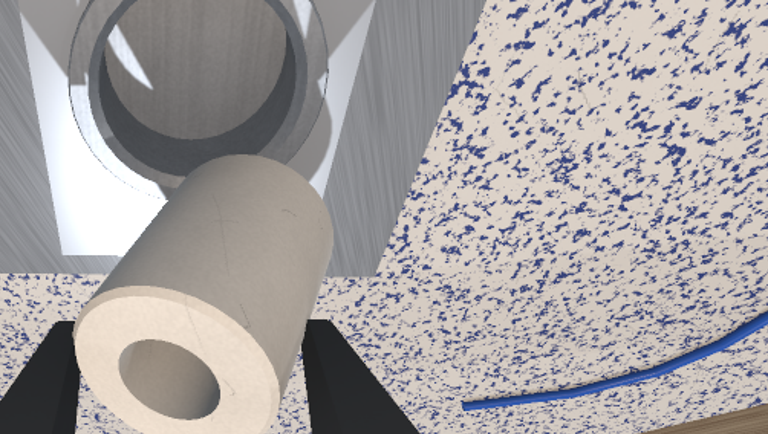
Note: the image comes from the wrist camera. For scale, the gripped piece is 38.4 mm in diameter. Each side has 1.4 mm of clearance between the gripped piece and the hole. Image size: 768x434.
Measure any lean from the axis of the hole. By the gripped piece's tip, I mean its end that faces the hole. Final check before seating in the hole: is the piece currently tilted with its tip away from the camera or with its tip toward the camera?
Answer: It is tilted with its tip 9.5° away from the camera.
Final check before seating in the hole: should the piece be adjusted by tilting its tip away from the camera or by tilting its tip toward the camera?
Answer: It should be adjusted by tilting its tip 9.5° toward the camera.
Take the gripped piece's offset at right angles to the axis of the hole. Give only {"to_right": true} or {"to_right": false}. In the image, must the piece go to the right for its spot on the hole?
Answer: {"to_right": false}
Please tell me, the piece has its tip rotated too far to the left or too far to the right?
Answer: Too far to the right.
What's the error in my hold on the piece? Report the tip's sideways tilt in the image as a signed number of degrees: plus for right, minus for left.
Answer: 19.9°
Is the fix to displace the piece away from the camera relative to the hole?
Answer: No
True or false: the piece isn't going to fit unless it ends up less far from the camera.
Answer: True
